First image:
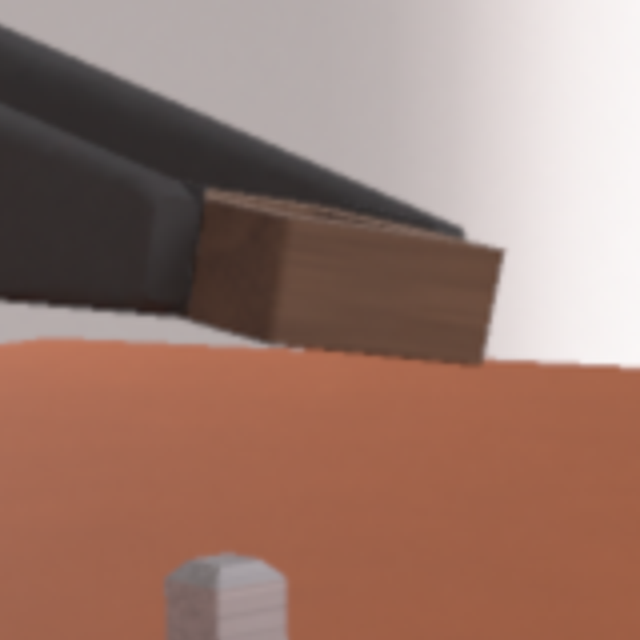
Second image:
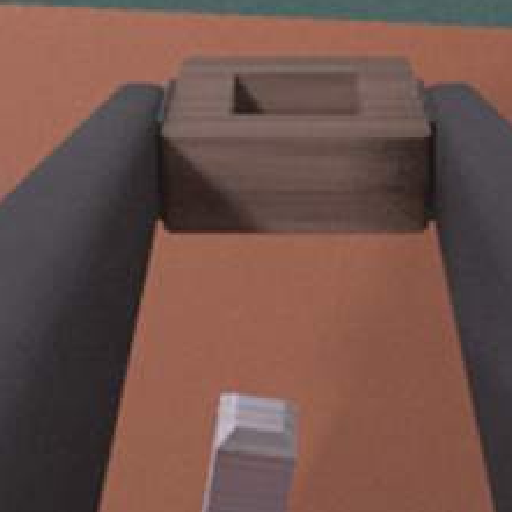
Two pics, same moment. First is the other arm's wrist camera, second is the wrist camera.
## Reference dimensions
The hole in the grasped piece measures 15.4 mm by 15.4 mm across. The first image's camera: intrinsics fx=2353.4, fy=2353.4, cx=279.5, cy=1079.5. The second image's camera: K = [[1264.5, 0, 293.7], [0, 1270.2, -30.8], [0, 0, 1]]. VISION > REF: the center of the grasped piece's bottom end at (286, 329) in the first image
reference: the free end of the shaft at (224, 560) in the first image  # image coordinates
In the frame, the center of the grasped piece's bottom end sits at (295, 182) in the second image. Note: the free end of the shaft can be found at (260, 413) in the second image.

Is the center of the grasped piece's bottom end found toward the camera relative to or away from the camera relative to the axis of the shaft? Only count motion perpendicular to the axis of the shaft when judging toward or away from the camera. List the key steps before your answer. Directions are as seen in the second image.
The second image: bottom at (295, 182), shaft at (260, 413)
The first image: bottom at (286, 329), shaft at (224, 560)
Let g be the gap along the axis, d the offset away from the second image's camera, and s the offset to the right in the second image
s ≈ -0.5 mm
In the second image it looks 26.8 mm out along the axis: 0.77 g + 0.63 d = 26.8
In the first image it looks 22.7 mm out along the axis: 0.98 g - 0.15 d - 0.1 s = 22.7
Solving: g = 25.0 mm, d = 12.0 mm
Answer: away
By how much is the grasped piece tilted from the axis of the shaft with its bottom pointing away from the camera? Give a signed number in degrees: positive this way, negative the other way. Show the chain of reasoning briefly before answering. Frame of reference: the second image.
If it were straight, the grasped piece would be seen about 61° from end-on
It's seen about 67° from end-on
Its back end leans 67 - 61 = 6° away from the camera, so its bottom points toward the camera
Answer: -6
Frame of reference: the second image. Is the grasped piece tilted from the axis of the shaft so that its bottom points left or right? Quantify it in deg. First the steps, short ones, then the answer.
Bottom at (295, 182)
10 mm back along its center line: (295, 104)
If it were straight, that would be at (308, 109)
The difference has a component of 13.3 px left
At about 8.33 px/mm, that's 13.3 / 8.33 = 1.6 mm
Its back end leans asin(1.6 / 10) = 9° that way, so its bottom points right
Answer: right, 9°
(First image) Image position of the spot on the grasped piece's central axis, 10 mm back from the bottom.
(303, 226)
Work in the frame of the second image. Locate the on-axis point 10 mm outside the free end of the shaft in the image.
(272, 344)
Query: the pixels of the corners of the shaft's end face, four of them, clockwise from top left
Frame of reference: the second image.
(238, 394), (283, 400), (283, 432), (235, 426)
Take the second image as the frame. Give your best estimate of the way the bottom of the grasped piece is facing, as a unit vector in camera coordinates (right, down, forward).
[0.00, 0.97, 0.23]
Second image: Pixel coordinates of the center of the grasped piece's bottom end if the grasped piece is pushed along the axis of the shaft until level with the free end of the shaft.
(266, 350)
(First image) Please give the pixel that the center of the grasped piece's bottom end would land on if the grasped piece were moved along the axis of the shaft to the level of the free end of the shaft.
(291, 574)
